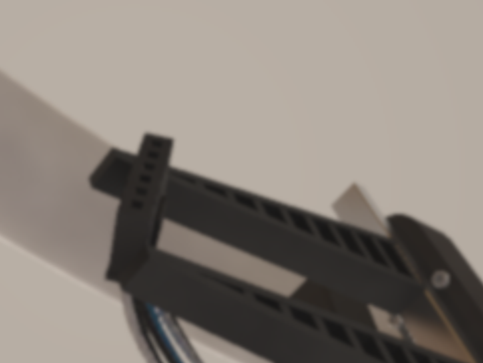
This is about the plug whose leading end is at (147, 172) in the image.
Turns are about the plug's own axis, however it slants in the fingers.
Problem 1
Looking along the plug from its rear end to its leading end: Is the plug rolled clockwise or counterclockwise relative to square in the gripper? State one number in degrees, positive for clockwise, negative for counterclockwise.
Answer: -25

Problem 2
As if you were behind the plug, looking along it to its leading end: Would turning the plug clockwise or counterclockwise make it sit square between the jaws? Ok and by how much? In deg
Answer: Clockwise, 25°

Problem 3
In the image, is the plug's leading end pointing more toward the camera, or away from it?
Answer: Toward

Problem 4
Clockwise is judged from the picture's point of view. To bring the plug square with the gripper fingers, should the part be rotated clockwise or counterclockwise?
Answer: Counterclockwise
